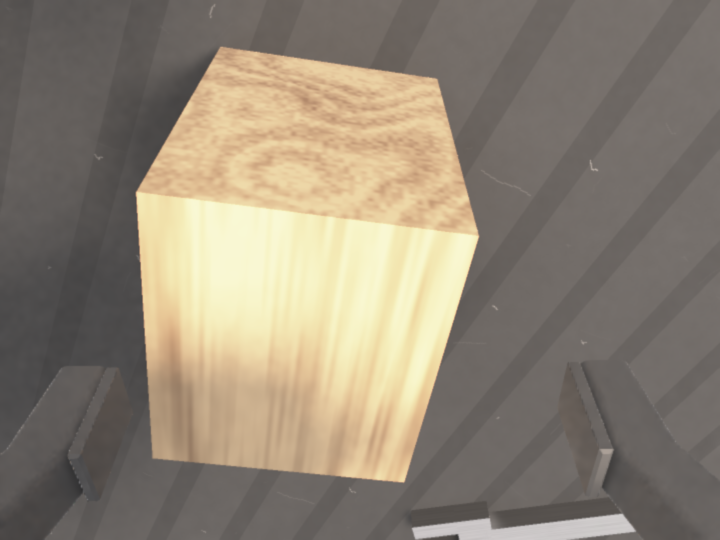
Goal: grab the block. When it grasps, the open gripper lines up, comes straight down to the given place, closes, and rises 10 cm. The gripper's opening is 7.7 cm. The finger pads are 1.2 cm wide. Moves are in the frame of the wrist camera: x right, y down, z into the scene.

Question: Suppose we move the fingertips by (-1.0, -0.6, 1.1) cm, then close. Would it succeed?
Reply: Yes.

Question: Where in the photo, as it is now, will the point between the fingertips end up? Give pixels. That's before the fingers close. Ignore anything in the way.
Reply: (295, 345)

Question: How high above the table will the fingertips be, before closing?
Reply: 6.4 cm

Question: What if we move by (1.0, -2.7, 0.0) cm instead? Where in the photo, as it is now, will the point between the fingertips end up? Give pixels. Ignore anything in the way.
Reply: (399, 236)

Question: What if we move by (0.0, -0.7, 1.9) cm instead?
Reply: (345, 336)

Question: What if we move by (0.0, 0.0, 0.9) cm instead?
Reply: (344, 378)

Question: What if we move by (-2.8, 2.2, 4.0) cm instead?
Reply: (231, 448)
